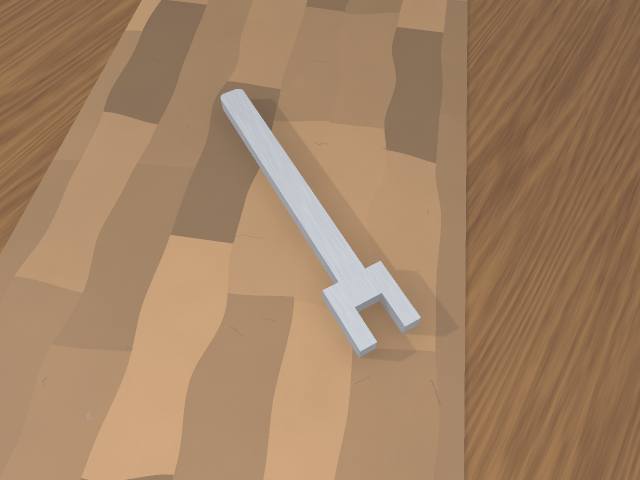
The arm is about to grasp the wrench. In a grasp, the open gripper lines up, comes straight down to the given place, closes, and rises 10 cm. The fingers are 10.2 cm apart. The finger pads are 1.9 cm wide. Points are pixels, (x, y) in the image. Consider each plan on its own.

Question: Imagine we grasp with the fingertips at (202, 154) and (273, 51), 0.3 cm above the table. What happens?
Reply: It swings in the fingers, since they grip too far from its center of mass.

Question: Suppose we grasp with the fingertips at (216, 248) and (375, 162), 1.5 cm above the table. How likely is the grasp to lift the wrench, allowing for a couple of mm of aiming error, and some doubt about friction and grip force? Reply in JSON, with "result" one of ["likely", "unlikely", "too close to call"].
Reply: {"result": "unlikely"}

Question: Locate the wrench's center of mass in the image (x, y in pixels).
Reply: (306, 210)
